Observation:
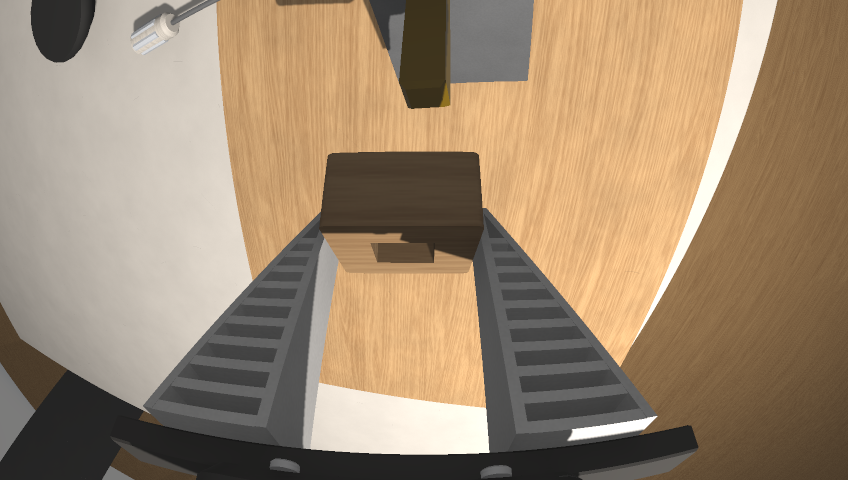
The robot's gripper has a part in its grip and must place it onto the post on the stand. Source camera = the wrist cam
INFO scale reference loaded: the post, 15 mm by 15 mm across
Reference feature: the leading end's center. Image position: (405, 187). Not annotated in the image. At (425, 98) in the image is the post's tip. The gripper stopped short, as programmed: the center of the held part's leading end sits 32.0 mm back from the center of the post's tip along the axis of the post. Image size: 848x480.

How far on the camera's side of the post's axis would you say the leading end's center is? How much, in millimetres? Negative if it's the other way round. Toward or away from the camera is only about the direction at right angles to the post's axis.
-1
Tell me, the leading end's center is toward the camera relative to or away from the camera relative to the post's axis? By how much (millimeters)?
Away, 1 mm
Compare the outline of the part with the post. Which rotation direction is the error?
Clockwise
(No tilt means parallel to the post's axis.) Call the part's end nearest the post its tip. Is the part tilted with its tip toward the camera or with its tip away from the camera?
It's tilted 5° with its tip away from the camera.
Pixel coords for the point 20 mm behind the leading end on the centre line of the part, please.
(404, 250)
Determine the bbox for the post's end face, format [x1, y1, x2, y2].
[405, 87, 444, 108]
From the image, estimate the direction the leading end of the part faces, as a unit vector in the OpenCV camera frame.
[0.00, -0.93, 0.36]
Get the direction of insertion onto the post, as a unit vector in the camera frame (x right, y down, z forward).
[0.03, -0.96, 0.27]
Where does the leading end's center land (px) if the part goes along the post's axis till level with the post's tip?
(410, 100)
